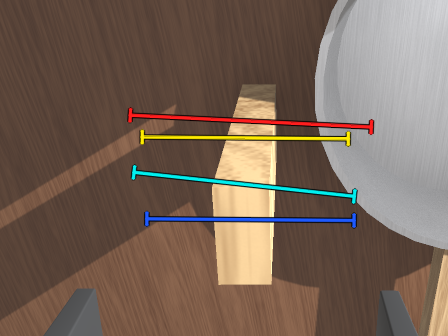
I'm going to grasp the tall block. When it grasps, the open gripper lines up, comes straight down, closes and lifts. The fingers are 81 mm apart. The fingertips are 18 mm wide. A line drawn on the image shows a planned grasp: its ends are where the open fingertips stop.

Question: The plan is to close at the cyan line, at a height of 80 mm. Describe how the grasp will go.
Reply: It's held firmly, and lifts cleanly.
